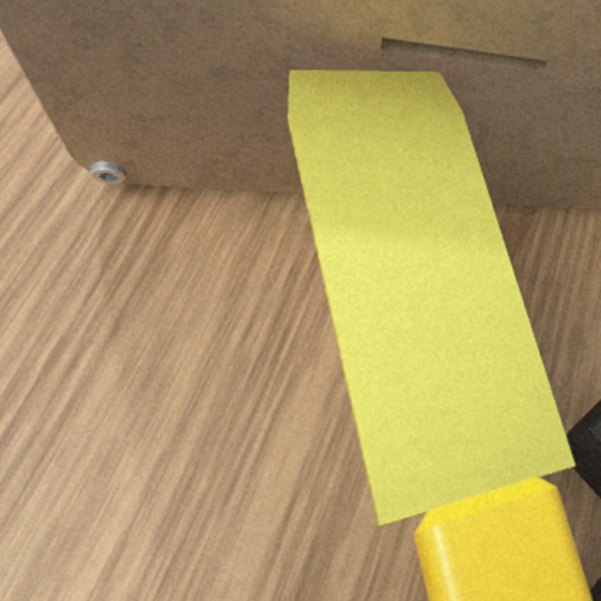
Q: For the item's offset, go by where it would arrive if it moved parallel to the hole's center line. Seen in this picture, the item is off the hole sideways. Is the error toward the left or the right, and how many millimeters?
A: Toward the left, 15.6 mm

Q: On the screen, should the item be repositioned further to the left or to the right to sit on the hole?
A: It should be repositioned further to the right.

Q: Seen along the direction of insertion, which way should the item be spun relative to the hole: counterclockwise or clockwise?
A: It should be spun counterclockwise.

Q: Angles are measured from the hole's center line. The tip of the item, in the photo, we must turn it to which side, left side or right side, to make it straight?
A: right

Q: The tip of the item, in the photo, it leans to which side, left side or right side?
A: left

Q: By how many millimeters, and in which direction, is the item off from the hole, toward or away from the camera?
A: 1.3 mm toward the camera

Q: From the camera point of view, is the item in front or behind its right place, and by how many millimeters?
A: In front, 1.3 mm

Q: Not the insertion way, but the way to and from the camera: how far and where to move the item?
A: 1.3 mm farther from the camera
